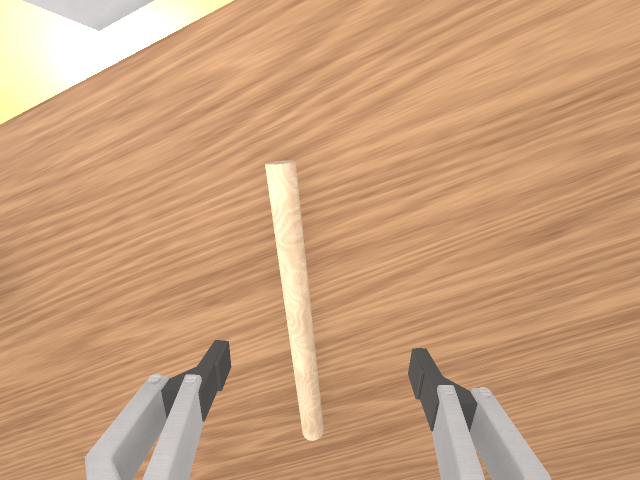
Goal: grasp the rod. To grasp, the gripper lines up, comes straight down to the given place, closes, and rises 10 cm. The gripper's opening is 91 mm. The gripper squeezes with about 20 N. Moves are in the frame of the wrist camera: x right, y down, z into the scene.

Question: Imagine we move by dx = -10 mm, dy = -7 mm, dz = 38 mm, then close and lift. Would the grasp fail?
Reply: Yes

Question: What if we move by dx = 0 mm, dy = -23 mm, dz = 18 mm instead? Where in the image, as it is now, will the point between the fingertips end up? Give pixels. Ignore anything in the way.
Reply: (319, 304)

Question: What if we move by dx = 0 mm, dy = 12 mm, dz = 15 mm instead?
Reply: (319, 369)
